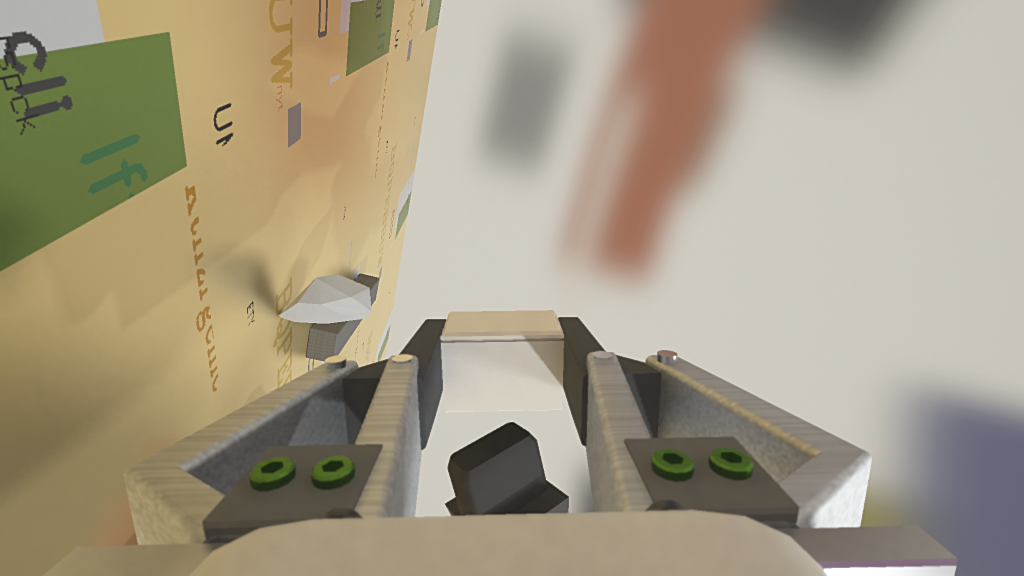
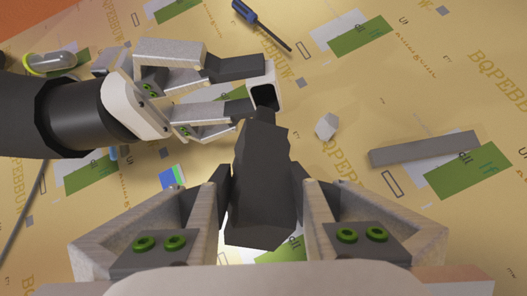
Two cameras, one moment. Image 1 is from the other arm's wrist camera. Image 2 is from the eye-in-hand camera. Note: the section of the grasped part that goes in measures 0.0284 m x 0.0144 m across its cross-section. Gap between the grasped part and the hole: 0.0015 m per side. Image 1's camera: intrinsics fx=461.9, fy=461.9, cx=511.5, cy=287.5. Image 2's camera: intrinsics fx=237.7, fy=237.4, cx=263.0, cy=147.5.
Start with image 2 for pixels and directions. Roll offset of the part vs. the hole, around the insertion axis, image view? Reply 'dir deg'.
cw 32
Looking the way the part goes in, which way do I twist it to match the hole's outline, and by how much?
Counterclockwise, 32°
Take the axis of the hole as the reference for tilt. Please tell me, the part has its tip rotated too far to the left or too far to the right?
Too far to the right.
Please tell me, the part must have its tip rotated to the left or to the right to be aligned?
To the left.
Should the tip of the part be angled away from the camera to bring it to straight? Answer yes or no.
no
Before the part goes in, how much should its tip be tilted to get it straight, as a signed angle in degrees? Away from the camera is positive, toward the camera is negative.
-12°
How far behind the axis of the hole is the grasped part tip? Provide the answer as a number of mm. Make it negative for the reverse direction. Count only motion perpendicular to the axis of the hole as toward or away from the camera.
5
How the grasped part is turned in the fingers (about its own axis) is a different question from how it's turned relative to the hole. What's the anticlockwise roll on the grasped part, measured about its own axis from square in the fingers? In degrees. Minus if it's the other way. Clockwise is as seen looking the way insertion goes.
-20
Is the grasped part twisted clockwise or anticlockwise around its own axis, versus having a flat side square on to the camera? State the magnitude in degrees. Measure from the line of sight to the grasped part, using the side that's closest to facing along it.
18 degrees clockwise
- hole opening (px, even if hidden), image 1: (503, 394)
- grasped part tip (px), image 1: (490, 444)
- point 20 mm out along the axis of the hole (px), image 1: (504, 448)
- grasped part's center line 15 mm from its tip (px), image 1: (500, 483)
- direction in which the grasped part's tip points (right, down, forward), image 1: [-0.21, -0.94, -0.25]
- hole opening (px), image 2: (265, 100)
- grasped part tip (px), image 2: (260, 119)
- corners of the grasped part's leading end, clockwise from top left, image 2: (258, 104), (274, 109), (263, 133), (248, 129)
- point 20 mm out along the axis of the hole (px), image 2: (266, 120)
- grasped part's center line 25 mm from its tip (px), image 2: (260, 142)
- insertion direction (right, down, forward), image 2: [-0.04, -0.84, 0.54]
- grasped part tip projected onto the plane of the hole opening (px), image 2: (260, 105)
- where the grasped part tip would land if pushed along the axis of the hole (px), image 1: (489, 403)
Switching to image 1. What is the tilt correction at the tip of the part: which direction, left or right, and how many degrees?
Right, 12°
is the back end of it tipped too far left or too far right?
right
